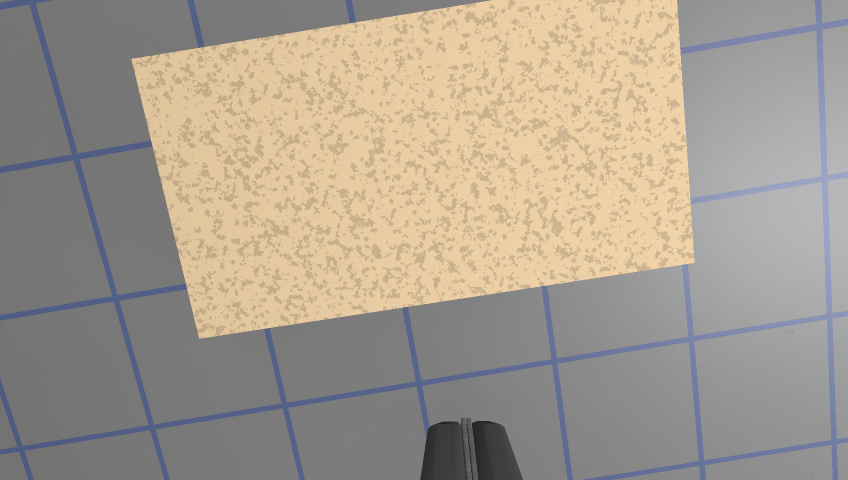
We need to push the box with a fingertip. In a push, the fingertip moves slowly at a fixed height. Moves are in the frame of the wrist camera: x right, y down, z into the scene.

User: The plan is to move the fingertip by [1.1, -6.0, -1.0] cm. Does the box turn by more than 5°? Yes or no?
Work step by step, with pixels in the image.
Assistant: The push goes from [465, 435] to [520, 168].
In the image, it goes mostly up.
The center of mass is at [423, 163].
The push's line passes right of the center of mass.
Pushing up, right of the center of mass, turns it counterclockwise.
Answer: Yes

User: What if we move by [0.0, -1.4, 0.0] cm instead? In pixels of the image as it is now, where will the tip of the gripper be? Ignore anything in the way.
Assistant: [465, 374]
